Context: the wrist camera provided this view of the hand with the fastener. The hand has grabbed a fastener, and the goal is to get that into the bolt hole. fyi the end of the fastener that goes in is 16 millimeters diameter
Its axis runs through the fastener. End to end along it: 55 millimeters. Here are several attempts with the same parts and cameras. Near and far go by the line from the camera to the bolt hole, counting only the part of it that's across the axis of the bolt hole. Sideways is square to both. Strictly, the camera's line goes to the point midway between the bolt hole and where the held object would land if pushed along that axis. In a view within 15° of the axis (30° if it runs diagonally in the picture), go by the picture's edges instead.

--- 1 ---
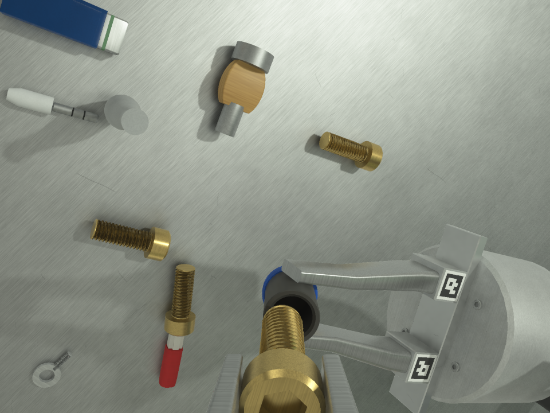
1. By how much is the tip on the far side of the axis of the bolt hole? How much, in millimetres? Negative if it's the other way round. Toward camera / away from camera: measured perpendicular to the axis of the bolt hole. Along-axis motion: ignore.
0.5
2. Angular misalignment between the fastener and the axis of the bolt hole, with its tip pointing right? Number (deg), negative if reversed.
1
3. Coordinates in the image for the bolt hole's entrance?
(291, 317)
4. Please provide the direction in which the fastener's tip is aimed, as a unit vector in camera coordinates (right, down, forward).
[0.01, -0.22, 0.98]

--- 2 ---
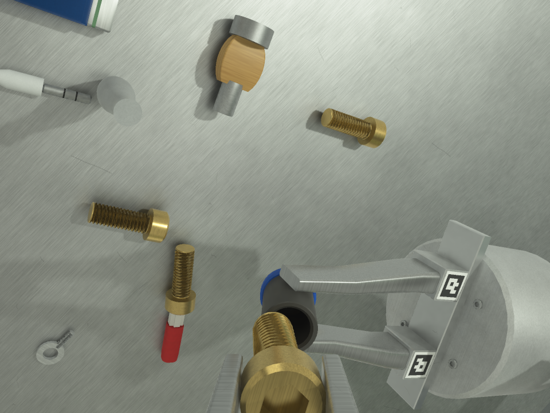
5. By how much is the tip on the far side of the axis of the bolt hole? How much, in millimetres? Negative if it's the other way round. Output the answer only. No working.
0.1
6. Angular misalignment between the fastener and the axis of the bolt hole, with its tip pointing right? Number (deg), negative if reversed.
-5
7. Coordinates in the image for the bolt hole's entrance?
(289, 328)
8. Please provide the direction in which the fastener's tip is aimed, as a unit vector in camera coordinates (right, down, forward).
[-0.06, -0.14, 0.99]

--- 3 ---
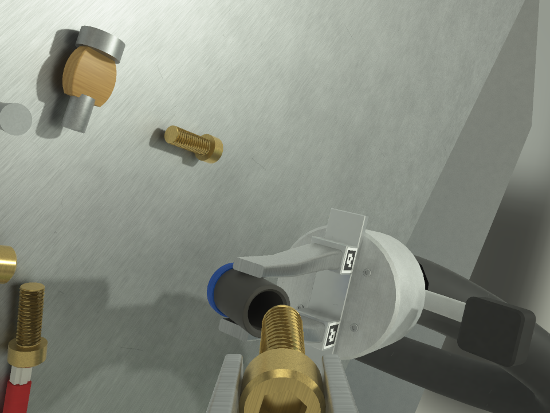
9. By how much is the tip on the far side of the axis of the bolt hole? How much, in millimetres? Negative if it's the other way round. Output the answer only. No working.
-0.2
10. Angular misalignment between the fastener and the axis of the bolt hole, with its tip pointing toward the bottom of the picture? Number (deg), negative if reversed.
-22
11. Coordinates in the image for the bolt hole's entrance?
(267, 311)
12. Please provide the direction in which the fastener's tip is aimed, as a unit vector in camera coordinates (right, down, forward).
[0.01, -0.22, 0.98]

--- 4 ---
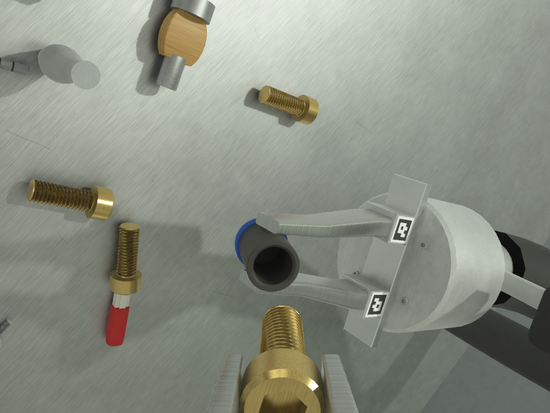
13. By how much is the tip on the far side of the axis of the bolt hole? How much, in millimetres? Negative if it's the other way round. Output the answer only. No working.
14.9
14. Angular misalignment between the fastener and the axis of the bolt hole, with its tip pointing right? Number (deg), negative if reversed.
10
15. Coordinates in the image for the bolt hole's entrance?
(273, 266)
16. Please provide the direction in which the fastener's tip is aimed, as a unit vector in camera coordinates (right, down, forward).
[0.01, -0.22, 0.98]

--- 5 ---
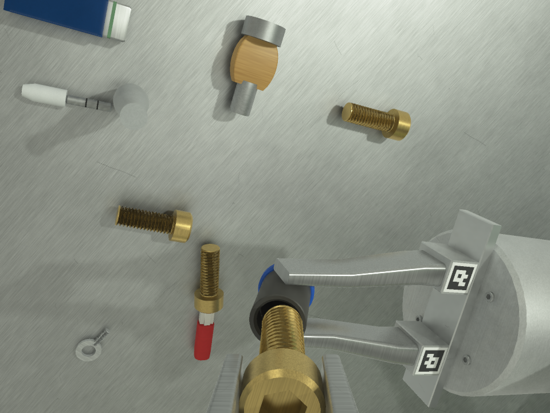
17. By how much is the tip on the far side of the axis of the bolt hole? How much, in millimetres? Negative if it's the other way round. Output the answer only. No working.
-0.7
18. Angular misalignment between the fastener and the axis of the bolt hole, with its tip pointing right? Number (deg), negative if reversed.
-6
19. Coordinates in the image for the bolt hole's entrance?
(277, 321)
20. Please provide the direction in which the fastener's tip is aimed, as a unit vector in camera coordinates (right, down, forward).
[0.01, -0.22, 0.98]

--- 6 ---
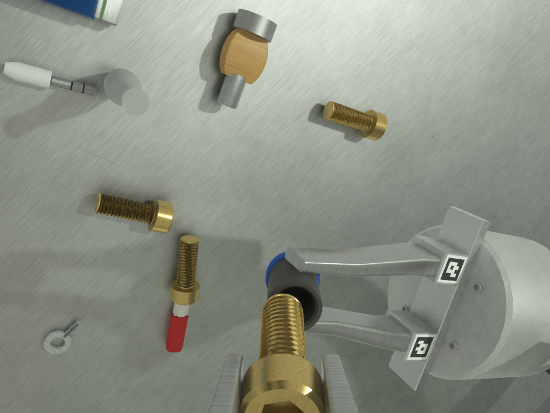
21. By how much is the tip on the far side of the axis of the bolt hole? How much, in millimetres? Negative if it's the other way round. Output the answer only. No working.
-3.1
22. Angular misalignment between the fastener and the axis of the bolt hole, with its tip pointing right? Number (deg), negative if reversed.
0
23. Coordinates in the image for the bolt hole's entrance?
(294, 307)
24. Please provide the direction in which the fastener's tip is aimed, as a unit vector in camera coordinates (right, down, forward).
[0.02, -0.35, 0.93]

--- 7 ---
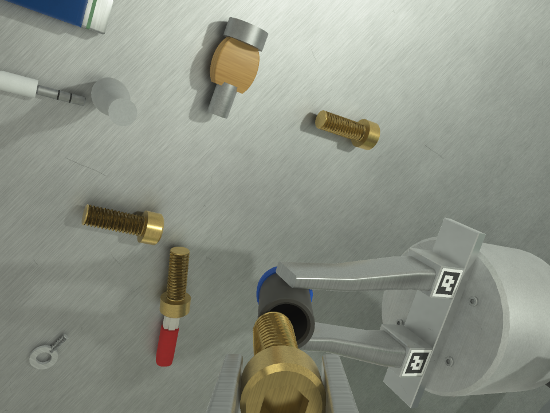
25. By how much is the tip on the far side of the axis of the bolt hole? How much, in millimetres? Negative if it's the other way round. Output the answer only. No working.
1.4
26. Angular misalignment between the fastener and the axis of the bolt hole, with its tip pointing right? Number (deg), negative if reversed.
-4
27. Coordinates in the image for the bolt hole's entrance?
(286, 325)
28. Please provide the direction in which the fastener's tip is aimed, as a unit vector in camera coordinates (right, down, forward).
[-0.06, -0.14, 0.99]

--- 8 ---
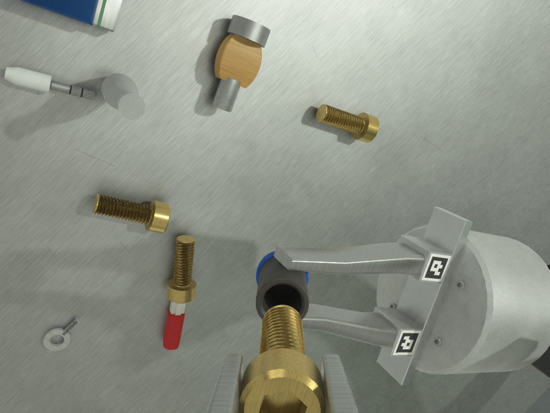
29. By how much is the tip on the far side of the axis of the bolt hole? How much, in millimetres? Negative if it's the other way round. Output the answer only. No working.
0.0
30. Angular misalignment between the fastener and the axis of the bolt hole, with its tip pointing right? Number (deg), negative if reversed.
0
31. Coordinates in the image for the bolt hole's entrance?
(282, 303)
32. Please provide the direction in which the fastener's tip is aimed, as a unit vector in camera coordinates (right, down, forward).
[0.01, -0.22, 0.98]
